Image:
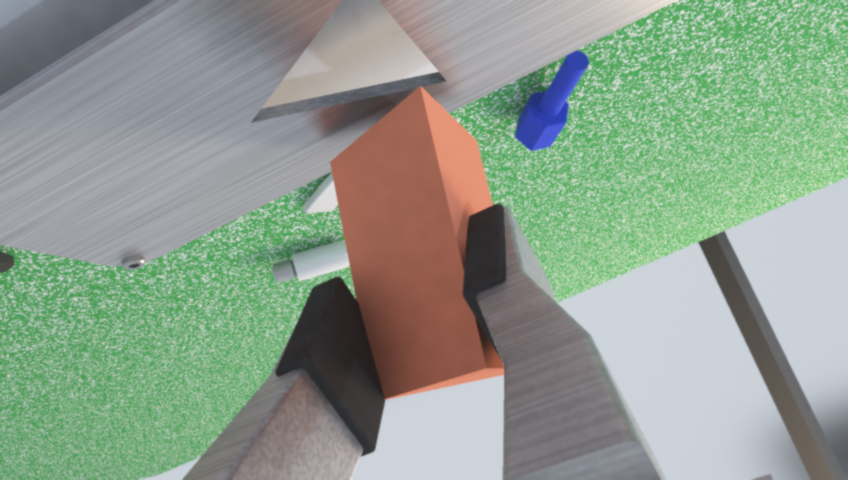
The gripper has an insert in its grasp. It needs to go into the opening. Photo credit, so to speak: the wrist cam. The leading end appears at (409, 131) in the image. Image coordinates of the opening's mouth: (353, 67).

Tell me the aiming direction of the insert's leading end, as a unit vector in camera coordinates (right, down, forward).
[-0.21, -0.94, 0.26]
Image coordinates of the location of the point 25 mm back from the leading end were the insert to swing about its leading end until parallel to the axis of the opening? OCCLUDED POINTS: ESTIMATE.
(444, 232)
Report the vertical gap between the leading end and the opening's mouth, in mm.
6
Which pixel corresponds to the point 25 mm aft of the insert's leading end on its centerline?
(432, 237)
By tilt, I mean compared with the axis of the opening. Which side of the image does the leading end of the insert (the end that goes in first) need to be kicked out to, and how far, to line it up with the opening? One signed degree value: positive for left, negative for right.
6°
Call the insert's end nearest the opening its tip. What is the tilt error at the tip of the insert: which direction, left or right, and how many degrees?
Right, 6°
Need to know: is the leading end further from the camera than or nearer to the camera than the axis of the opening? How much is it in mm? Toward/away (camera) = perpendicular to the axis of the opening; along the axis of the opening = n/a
23 mm further
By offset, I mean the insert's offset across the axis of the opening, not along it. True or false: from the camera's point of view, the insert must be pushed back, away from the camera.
False
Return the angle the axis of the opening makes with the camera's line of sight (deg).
58
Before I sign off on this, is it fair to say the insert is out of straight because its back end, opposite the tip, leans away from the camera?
Yes
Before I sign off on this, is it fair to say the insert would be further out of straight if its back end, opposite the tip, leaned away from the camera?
Yes
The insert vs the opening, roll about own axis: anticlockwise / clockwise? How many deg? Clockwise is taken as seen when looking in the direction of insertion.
1 deg anticlockwise
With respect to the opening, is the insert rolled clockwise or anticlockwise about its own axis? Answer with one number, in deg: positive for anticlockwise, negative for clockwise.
1
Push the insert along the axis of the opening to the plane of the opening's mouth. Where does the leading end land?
(401, 110)
